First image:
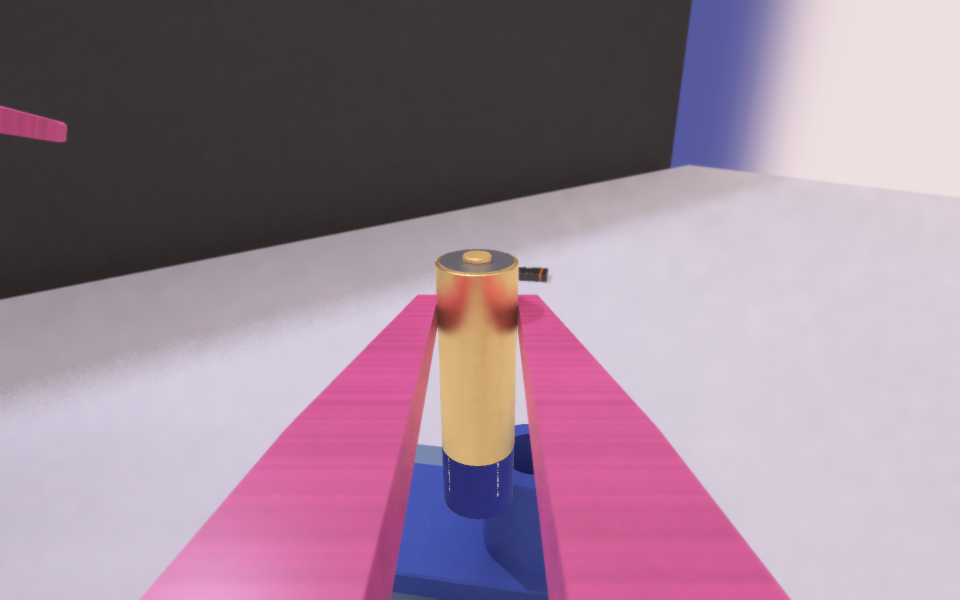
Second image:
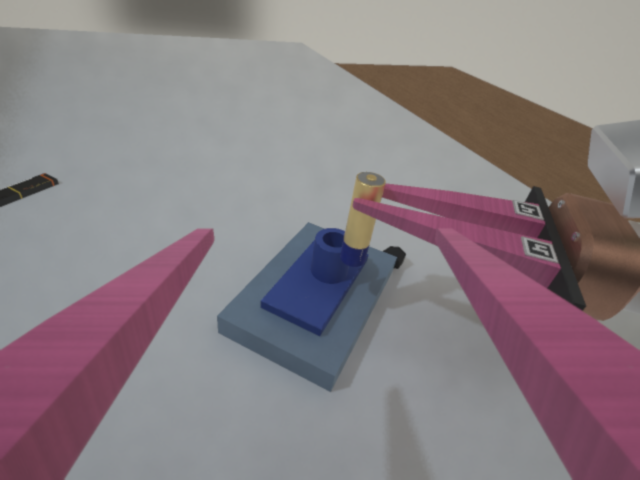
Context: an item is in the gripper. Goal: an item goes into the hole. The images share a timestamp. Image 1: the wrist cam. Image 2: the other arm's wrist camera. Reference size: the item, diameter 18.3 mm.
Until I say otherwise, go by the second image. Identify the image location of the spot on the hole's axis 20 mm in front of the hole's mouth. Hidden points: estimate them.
[338, 218]
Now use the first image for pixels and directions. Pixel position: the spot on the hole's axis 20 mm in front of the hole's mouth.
[536, 395]
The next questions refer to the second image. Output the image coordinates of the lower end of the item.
[352, 258]
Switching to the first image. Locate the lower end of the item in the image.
[478, 494]
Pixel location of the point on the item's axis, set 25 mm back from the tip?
[477, 414]
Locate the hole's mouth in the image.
[533, 453]
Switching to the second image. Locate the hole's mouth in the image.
[334, 239]
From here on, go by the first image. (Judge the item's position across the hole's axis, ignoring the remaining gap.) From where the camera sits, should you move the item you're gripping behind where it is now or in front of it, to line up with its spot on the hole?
Behind
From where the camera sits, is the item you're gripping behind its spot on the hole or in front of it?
In front
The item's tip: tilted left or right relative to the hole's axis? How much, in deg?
0°
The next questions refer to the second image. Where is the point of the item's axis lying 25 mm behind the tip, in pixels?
[359, 230]
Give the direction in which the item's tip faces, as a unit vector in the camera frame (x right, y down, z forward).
[-0.14, 0.79, 0.60]
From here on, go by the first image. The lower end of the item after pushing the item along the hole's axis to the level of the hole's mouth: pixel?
[478, 495]
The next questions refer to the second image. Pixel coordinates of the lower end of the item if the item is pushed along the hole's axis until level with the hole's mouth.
[352, 259]
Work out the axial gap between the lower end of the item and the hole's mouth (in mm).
0.5 mm
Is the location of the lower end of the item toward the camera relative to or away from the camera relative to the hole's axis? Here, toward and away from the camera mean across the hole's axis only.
toward
